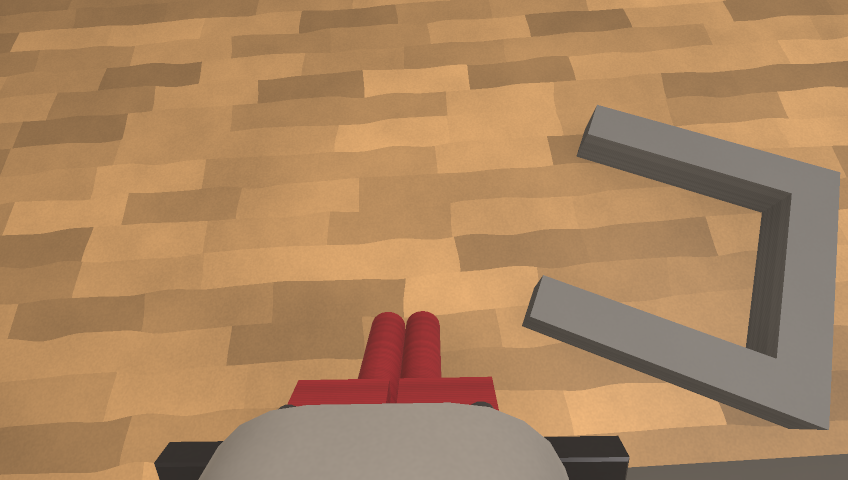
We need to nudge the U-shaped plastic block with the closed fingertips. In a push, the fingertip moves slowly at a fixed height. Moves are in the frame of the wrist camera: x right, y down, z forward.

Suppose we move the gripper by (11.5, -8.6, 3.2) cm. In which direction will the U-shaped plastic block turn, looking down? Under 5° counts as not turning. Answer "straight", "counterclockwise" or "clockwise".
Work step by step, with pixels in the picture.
The push goes from (406, 343) to (708, 102).
In the picture, it goes mostly right.
The center of mass is at (709, 257).
The push's line passes above the center of mass.
Pushing right, above the center of mass, turns it clockwise.
Answer: clockwise

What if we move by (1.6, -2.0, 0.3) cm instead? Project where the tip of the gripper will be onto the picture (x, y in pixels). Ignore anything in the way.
(456, 277)
